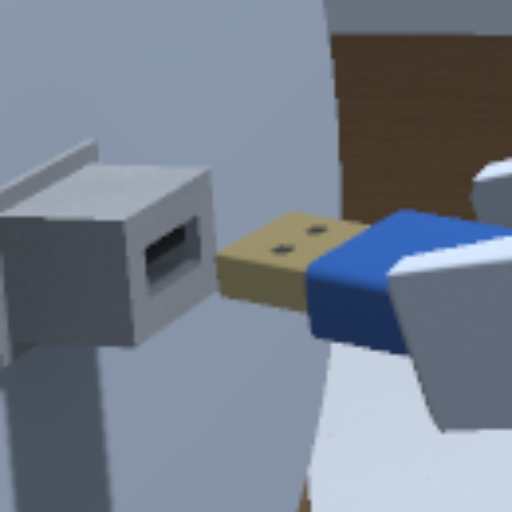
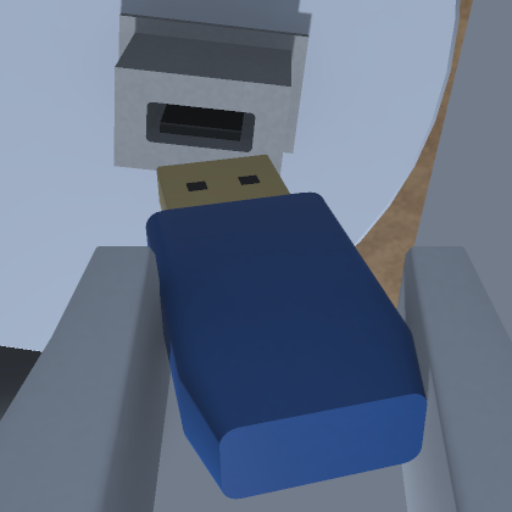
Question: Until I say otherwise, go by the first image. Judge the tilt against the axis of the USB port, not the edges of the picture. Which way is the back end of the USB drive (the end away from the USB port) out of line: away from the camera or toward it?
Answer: Toward it
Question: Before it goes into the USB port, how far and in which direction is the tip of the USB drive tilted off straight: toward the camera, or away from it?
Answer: 14° away from the camera
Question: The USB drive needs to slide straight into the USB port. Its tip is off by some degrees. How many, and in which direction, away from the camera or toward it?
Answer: 14 degrees, away from the camera.
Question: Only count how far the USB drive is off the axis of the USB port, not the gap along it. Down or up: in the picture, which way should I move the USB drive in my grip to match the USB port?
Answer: down
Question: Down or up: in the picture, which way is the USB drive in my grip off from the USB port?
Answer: up
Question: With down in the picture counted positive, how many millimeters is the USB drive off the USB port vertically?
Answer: -0.6 mm
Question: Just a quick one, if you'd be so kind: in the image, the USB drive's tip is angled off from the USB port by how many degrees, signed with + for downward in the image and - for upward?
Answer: -7°
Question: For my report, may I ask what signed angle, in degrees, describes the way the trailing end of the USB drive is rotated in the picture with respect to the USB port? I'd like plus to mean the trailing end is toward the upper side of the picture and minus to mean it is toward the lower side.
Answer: -7°
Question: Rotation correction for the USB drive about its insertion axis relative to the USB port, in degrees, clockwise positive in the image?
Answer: +7
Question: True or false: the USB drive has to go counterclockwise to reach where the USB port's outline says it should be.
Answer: False.
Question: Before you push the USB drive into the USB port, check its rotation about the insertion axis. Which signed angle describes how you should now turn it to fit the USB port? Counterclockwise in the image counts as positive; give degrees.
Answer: -7°
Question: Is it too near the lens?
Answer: Yes
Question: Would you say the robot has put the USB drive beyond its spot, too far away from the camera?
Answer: No
